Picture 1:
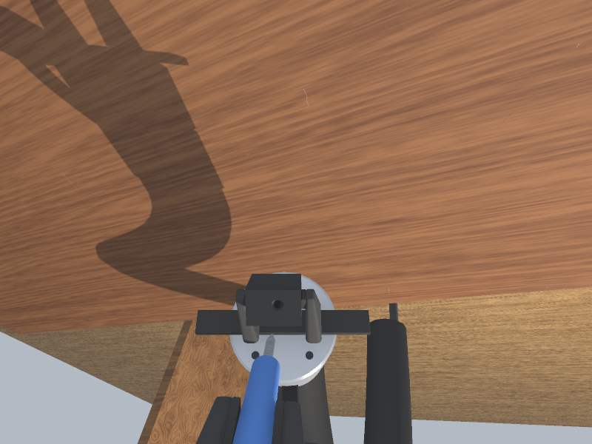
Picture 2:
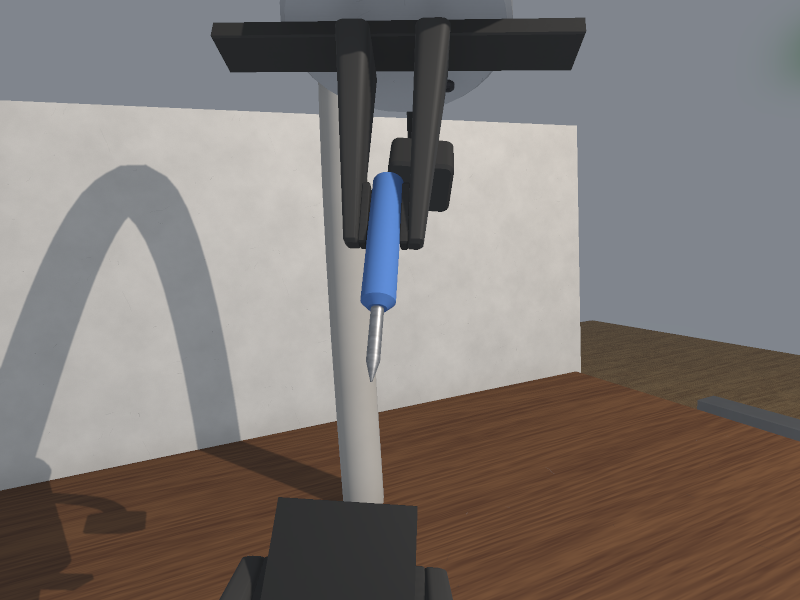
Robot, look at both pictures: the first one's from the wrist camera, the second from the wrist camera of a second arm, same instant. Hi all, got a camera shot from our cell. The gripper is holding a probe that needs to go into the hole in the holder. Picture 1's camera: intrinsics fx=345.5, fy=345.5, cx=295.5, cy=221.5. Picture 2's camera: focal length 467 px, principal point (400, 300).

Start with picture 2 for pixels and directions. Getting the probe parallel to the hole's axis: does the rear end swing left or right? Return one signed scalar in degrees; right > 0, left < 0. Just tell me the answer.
0.3
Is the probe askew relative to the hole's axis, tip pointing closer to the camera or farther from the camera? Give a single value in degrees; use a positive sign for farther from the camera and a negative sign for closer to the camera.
0.1
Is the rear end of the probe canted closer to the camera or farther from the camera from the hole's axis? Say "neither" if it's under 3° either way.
neither
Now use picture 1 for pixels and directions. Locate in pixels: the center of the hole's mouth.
(277, 304)
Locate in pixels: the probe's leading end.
(272, 334)
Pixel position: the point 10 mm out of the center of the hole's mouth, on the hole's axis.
(275, 314)
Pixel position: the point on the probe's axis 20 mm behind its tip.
(266, 366)
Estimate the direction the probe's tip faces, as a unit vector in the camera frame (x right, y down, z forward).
[0.02, -0.19, 0.98]
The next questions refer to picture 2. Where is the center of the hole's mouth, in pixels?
(360, 508)
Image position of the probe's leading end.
(371, 381)
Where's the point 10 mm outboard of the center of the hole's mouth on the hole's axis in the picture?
(365, 456)
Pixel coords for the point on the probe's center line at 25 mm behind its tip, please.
(379, 287)
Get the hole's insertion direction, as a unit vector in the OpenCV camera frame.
[-0.06, 0.86, -0.50]
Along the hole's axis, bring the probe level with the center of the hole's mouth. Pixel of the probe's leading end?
(359, 508)
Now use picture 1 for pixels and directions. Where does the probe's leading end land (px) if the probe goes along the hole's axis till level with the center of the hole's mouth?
(277, 304)
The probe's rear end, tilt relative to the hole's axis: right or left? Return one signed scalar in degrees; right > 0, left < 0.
-0.2
